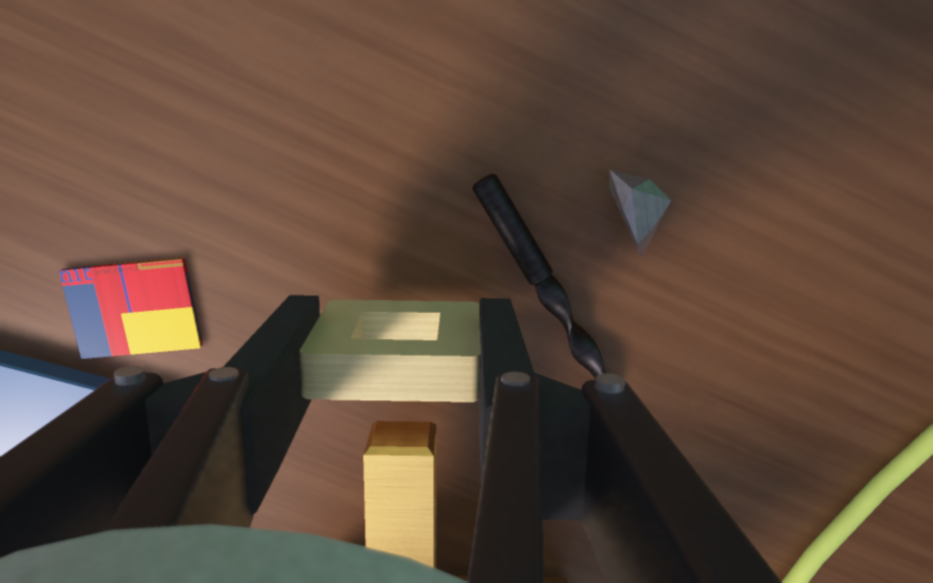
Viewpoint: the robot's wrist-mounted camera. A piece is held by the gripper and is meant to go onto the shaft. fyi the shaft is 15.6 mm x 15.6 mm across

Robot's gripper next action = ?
It's lined up and straight, so slide it straight on.
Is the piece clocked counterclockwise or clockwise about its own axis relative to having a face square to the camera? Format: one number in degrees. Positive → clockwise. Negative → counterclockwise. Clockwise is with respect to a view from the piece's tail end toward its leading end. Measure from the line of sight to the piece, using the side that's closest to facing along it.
5
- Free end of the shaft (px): (401, 433)
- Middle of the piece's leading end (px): (398, 367)
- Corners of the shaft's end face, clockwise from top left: (377, 420), (430, 421), (427, 447), (370, 446)
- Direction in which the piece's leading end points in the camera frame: [-0.02, 0.96, 0.29]
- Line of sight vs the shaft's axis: 63°
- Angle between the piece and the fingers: 90°
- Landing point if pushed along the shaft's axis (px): (398, 433)
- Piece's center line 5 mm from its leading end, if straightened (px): (397, 346)
